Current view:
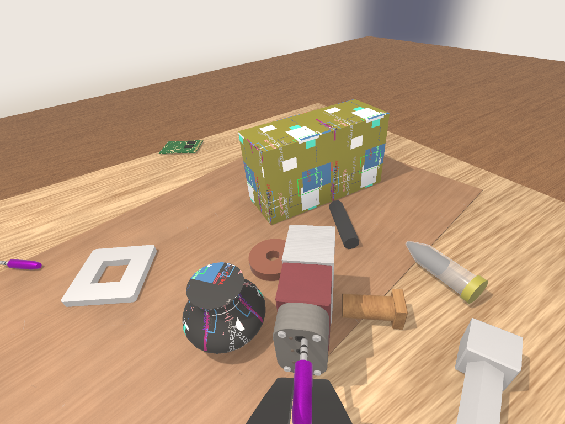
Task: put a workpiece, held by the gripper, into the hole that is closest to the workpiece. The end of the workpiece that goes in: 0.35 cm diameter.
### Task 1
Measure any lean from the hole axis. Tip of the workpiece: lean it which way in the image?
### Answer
Right

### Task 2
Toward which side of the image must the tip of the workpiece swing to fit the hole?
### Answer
Right

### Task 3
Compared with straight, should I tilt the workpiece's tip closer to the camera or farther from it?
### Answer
Closer to the camera.

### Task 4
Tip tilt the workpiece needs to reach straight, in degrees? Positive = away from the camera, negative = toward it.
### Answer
-9.3°

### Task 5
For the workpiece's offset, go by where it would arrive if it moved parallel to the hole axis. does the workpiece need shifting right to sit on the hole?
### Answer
no

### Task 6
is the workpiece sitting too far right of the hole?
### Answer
yes
